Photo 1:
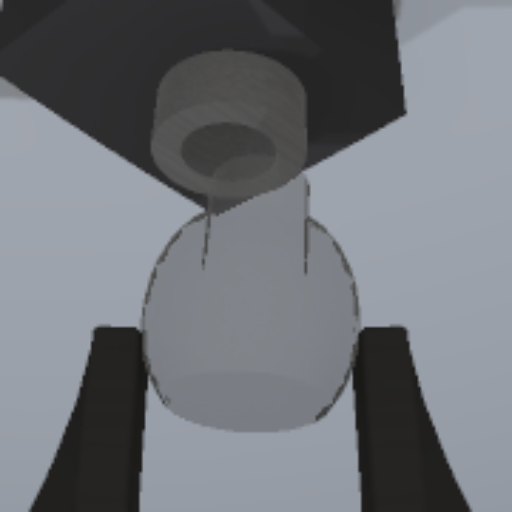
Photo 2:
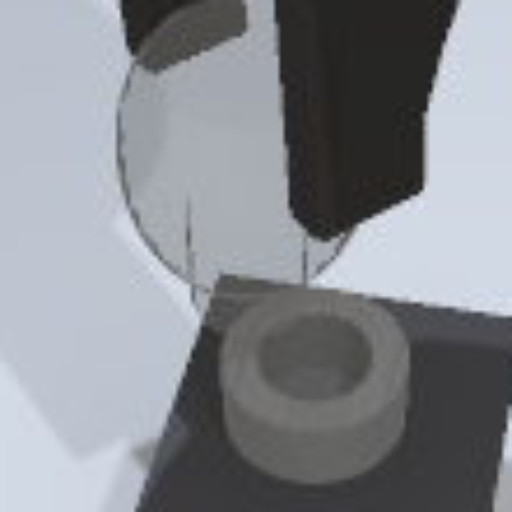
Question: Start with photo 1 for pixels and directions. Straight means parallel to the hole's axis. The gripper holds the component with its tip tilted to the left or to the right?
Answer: The tip is tilted to the right.
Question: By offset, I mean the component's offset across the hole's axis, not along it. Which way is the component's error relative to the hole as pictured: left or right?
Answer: Right
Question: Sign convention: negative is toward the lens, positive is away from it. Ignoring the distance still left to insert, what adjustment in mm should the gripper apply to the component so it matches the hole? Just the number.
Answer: 5
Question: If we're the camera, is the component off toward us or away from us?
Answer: toward us
